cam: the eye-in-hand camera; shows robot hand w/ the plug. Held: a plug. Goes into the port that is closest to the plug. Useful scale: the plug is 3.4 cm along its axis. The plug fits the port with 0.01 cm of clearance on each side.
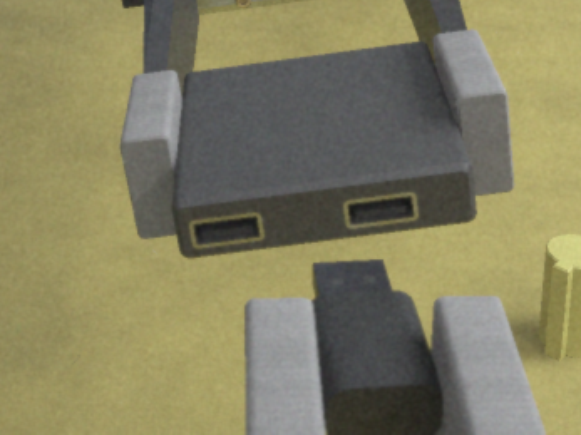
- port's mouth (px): (380,210)
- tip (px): (347,271)
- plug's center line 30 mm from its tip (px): (380,396)
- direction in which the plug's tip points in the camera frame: [-0.08, -0.32, 0.94]
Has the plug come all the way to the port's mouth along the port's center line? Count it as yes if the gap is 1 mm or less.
no
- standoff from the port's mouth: 22.1 mm
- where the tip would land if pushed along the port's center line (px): (337,199)
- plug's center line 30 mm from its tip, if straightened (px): (366,399)
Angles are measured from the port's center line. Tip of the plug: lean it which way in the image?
Right
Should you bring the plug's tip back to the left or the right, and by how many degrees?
The right, 4°
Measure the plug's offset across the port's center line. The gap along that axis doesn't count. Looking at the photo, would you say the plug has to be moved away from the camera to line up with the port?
Yes
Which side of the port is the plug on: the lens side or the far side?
the lens side
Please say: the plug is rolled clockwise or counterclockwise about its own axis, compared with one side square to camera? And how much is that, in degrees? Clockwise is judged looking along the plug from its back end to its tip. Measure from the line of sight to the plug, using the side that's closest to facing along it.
clockwise, 14 degrees
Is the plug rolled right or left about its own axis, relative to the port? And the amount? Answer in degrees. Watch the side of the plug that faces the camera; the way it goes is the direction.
right, 8 degrees
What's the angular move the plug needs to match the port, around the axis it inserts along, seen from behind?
8 degrees counterclockwise
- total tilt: 4 degrees
